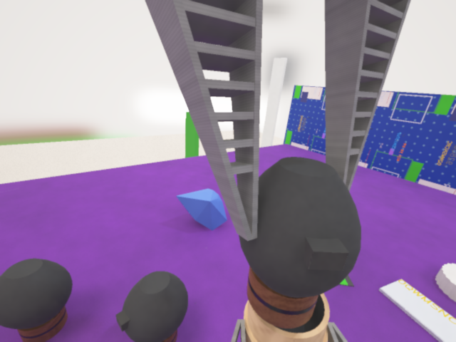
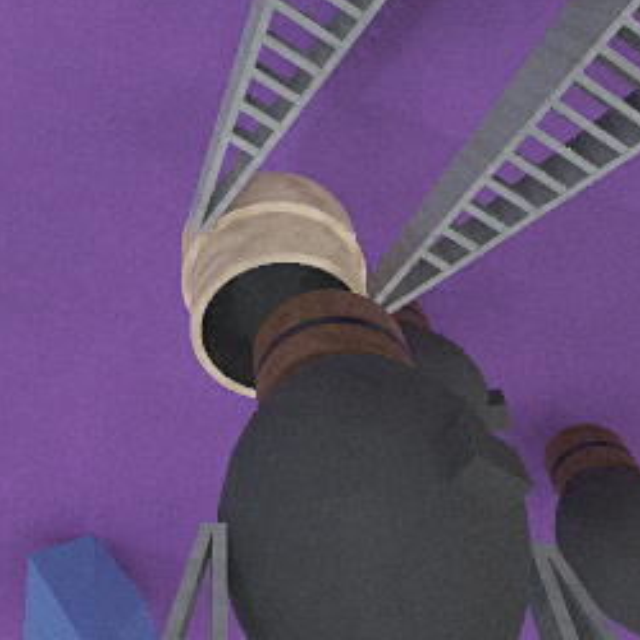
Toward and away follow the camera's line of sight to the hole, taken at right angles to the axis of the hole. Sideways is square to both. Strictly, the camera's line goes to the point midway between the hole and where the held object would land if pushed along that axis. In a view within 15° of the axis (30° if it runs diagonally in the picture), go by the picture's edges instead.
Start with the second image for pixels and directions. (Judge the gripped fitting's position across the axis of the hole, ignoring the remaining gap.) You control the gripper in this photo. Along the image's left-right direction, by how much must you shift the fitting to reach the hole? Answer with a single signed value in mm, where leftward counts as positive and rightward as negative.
+7 mm
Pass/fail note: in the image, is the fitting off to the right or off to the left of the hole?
Off to the right
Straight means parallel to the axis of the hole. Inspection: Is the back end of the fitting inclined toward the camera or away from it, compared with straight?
The back end is inclined 2° toward the camera.
